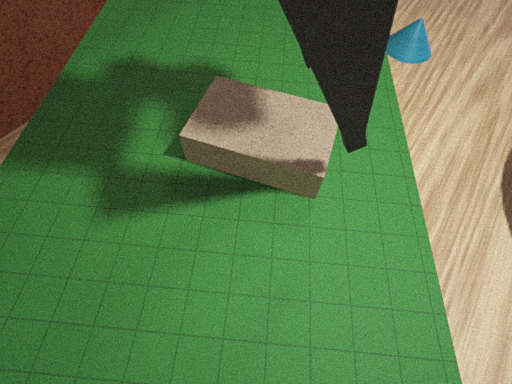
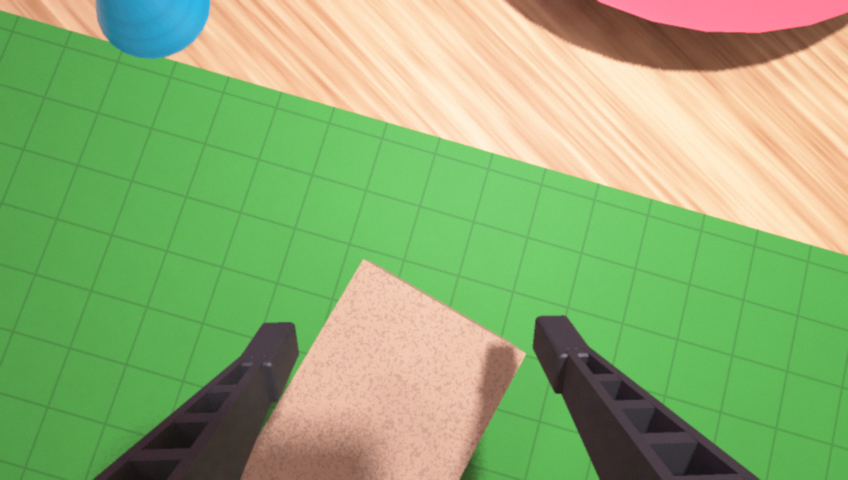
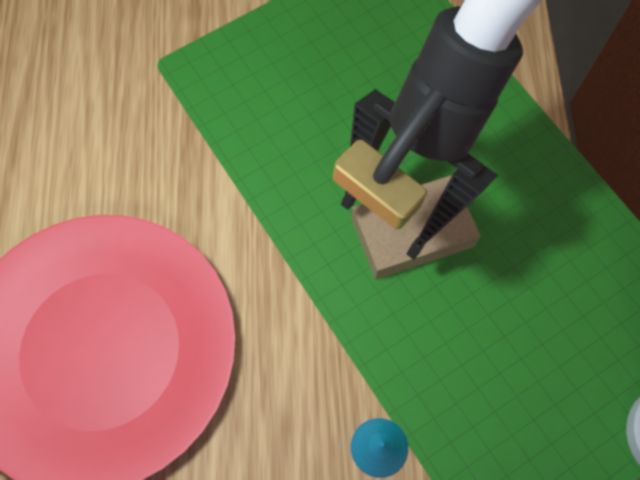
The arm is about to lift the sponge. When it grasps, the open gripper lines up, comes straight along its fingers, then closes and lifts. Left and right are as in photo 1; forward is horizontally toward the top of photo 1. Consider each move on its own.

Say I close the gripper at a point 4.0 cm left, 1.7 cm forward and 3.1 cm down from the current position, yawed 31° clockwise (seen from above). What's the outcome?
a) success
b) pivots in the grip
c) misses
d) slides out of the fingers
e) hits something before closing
e

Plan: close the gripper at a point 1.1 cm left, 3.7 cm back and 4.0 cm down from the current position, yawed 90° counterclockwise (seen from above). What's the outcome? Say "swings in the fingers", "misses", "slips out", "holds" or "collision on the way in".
slips out

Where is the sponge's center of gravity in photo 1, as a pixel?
(263, 134)
